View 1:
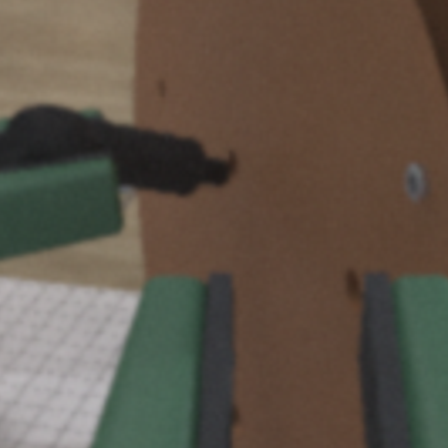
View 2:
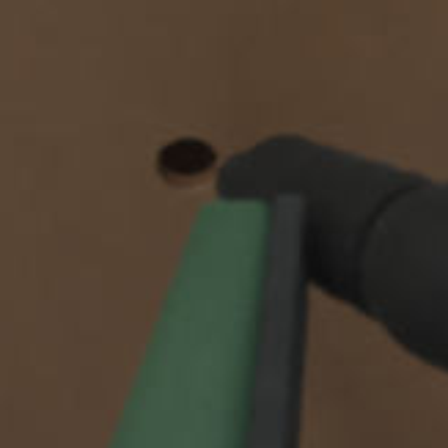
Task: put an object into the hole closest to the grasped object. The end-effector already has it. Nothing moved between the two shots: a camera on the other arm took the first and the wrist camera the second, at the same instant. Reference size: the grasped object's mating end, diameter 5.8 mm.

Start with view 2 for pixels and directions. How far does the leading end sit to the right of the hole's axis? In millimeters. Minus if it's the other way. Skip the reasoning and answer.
5
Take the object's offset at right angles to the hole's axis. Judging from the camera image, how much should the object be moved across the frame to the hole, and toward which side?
5 mm toward the left
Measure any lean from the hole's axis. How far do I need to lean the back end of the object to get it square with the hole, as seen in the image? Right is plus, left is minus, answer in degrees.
-22°
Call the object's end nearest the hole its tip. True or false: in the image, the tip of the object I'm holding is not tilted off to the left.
False
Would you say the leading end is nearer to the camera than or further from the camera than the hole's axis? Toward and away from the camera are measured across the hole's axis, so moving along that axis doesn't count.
nearer
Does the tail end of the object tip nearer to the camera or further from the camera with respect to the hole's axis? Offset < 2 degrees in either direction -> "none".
nearer
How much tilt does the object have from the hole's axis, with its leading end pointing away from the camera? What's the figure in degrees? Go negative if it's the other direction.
25
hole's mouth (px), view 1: [233, 165]
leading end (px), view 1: [221, 173]
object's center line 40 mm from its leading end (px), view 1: [61, 143]
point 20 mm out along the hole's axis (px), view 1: [137, 175]
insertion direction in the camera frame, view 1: [0.95, -0.07, 0.31]
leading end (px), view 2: [240, 180]
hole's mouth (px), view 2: [187, 165]
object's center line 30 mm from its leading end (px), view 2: [389, 242]
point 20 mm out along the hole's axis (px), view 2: [182, 296]
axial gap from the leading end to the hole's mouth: 4 mm
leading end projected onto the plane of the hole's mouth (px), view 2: [240, 156]
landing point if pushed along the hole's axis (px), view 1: [241, 171]
